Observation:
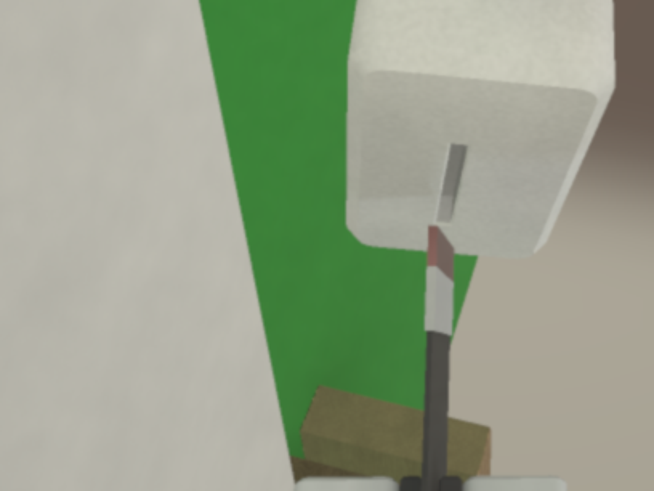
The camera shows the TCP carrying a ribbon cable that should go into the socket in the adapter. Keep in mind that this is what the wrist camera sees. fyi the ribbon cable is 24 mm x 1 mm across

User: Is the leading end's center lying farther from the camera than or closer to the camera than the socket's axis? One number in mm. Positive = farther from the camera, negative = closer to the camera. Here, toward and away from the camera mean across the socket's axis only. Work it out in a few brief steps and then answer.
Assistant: Leading end at (442, 237), socket at (450, 188)
Gap along the axis ≈ 9.3 mm
Pushed straight in, it lands at (448, 160)
Its miss has a component of 27.3 px closer to the camera
Scale that way ≈ 3.35 px/mm
Offset = 27.3 / 3.35 = 8.1 mm
So: -8.1
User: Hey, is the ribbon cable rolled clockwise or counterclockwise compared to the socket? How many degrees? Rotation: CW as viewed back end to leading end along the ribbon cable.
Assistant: Counterclockwise, 8°
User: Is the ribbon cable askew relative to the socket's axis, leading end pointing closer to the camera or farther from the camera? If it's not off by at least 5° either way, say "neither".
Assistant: Closer
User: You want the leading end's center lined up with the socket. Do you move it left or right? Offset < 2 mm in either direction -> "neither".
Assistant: neither
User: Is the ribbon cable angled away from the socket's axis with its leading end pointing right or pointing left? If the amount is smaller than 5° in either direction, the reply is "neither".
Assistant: neither
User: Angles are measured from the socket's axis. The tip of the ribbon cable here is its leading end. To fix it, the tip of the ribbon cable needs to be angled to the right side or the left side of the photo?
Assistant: It needs to be angled to the right side.
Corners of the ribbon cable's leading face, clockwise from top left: (428, 225), (437, 225), (454, 248), (446, 248)
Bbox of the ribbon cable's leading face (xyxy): [428, 225, 454, 248]
